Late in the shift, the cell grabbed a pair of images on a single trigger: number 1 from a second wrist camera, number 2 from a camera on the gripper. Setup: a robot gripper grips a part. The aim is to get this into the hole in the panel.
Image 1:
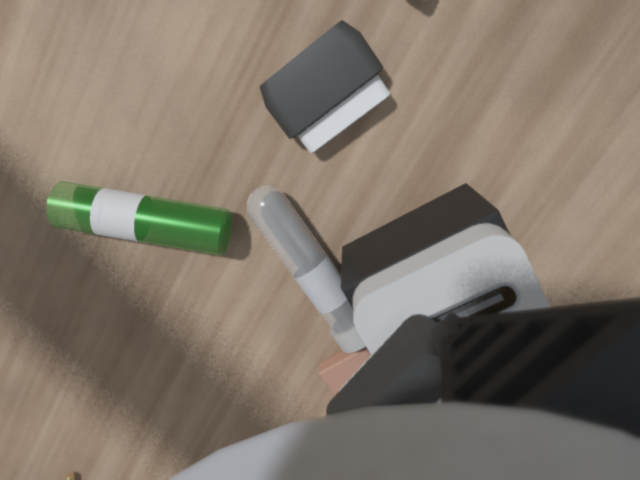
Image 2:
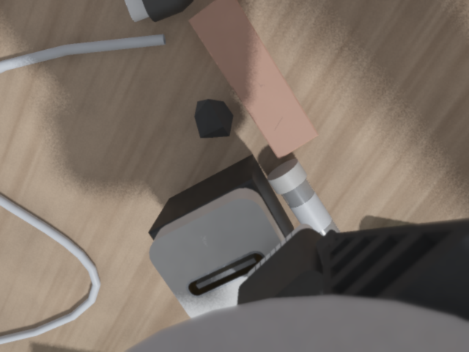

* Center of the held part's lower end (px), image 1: [381, 360]
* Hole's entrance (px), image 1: [457, 318]
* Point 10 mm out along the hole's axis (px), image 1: [466, 337]
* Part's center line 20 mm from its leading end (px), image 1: [388, 400]
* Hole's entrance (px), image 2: [225, 274]
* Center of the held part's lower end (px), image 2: [279, 254]
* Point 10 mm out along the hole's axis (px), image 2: [223, 291]
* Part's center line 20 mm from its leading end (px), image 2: [282, 293]
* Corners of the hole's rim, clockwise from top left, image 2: [185, 284], [258, 250], [266, 264], [194, 297]
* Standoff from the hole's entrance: 3.1 mm
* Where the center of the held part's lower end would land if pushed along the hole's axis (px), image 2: [278, 249]
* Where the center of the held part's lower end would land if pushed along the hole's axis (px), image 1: [380, 354]

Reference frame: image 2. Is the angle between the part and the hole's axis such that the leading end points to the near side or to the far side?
Near side

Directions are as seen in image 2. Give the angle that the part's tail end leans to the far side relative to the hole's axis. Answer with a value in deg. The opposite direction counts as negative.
6

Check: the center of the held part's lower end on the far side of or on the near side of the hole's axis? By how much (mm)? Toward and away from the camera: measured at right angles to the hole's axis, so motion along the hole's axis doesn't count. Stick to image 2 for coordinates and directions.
Near side, 11.2 mm

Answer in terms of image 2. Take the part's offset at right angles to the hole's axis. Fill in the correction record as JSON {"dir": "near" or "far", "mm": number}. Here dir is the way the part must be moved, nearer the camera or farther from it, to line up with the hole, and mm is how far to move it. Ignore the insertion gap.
{"dir": "far", "mm": 11.2}

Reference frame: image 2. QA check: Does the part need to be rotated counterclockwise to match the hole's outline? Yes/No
No

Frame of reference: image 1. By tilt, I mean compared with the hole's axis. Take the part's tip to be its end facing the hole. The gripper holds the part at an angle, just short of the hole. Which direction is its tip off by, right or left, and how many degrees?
Left, 3 degrees

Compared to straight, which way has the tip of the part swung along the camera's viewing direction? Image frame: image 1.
Away from the camera

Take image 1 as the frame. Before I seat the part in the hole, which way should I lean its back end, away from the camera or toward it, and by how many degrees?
Away from the camera, by 5 degrees.

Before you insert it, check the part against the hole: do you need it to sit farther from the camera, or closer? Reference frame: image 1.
Closer
